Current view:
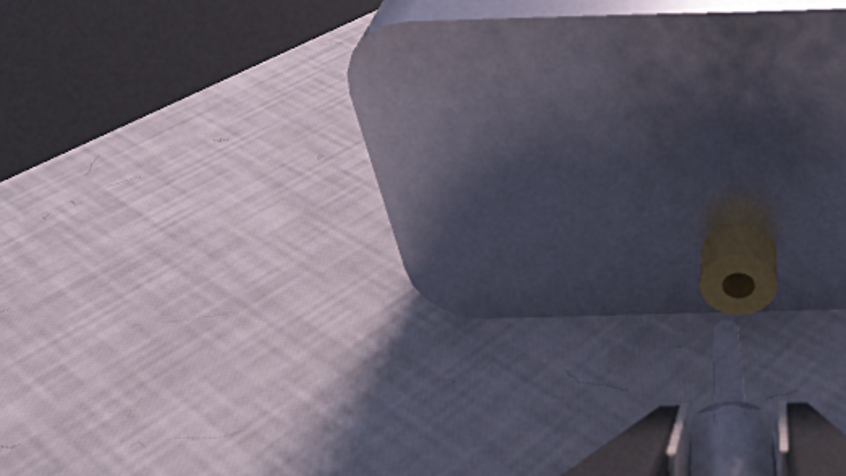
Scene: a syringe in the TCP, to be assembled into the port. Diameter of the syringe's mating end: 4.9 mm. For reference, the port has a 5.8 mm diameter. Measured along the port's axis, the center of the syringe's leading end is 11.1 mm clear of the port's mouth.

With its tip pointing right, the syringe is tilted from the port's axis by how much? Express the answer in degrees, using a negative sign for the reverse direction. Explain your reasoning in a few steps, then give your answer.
Tip at (726, 329)
20 mm back along its center line: (730, 418)
If it were straight, that would be at (723, 418)
The difference has a component of 6.6 px right
At about 6.68 px/mm, that's 6.6 / 6.68 = 1.0 mm
Its tail end leans asin(1.0 / 20) = 3° that way, so its tip points left
Final answer: -3
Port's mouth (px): (738, 285)
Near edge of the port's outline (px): (738, 272)
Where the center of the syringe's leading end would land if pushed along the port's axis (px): (727, 285)
